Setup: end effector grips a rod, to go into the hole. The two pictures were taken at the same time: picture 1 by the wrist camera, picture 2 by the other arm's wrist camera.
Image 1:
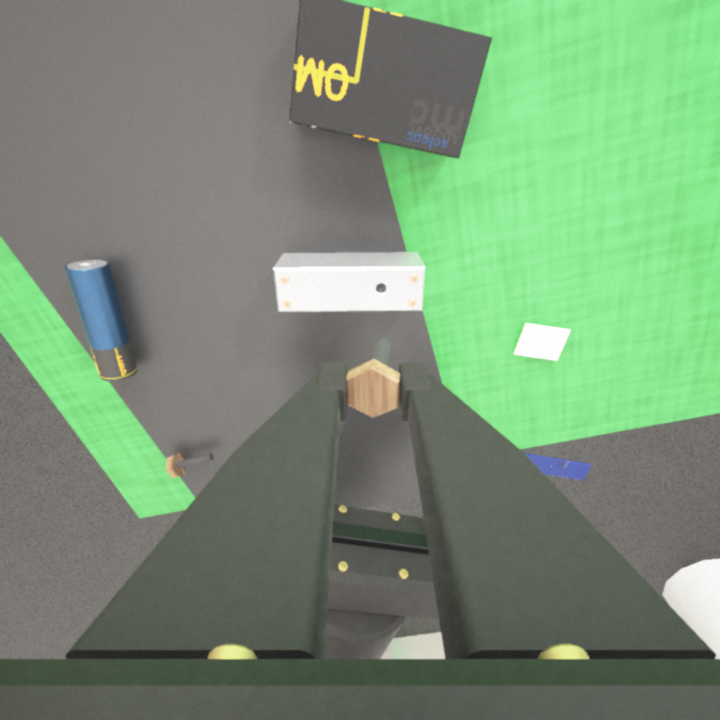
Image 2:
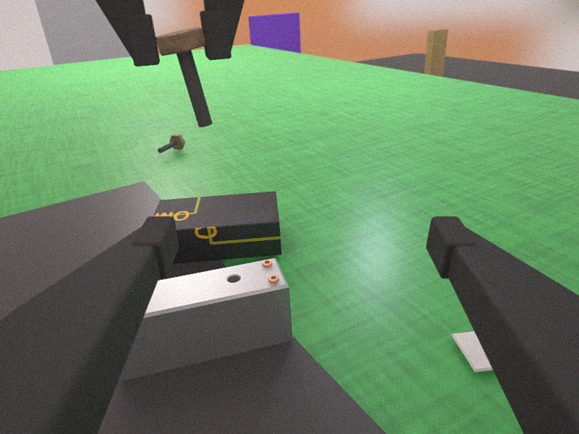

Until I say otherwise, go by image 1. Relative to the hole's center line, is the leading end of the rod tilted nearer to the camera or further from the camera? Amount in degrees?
further, 1°
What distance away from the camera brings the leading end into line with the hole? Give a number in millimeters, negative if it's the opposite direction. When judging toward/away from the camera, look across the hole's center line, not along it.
2.2
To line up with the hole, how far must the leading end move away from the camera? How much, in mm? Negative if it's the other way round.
2.2
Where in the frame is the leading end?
[382, 345]
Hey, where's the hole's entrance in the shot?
[381, 288]
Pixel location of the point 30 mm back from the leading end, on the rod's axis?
[373, 389]
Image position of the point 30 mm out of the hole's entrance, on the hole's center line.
[384, 310]
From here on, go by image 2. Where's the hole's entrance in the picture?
[233, 278]
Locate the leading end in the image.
[205, 124]
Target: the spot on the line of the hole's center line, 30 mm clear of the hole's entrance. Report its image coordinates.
[225, 218]
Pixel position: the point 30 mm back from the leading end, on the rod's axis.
[180, 39]
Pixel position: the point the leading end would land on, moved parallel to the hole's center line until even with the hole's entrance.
[227, 277]
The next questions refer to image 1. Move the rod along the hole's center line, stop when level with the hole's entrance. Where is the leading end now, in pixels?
[376, 285]
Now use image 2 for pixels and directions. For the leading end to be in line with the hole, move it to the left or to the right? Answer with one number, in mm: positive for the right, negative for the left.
2.6
